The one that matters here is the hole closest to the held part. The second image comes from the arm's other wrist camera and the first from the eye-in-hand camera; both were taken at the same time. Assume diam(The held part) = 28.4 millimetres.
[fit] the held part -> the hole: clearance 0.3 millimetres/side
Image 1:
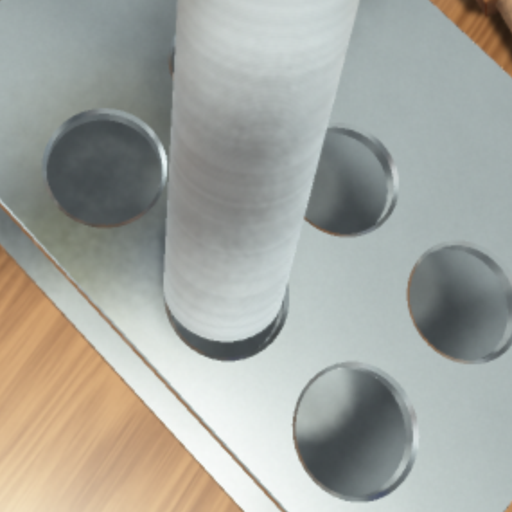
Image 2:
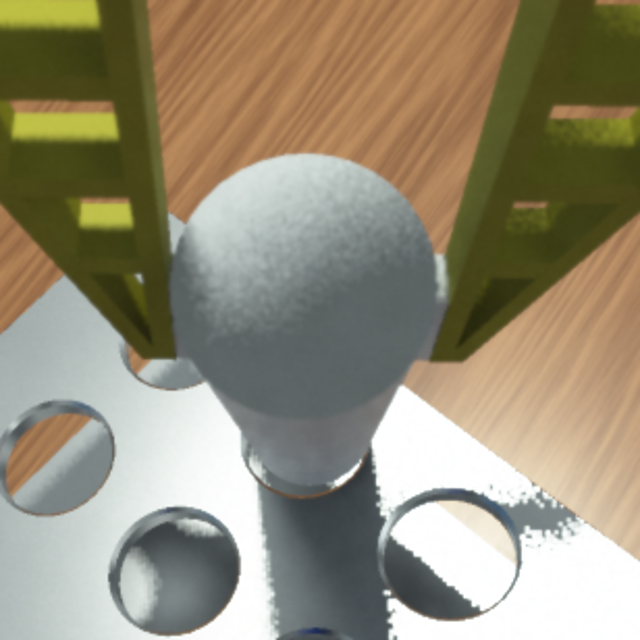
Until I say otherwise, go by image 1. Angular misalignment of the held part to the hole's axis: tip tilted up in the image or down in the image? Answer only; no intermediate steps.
Down
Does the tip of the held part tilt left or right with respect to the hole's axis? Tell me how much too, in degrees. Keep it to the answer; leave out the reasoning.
5° right
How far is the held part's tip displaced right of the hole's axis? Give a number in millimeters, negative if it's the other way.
-2.4
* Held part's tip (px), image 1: [223, 285]
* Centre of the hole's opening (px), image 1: [227, 294]
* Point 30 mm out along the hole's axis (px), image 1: [253, 271]
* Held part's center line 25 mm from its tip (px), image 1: [232, 226]
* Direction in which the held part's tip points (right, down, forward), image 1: [-0.07, 0.66, 0.75]
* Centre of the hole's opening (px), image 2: [304, 436]
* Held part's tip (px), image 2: [310, 423]
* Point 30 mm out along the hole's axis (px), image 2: [287, 375]
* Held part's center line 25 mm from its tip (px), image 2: [309, 408]
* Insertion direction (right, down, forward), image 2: [0.18, 0.36, 0.91]
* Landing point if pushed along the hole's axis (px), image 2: [314, 438]
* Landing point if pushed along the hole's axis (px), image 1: [217, 291]
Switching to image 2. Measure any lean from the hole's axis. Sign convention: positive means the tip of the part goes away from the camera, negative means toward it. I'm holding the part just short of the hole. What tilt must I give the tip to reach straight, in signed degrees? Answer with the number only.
-20
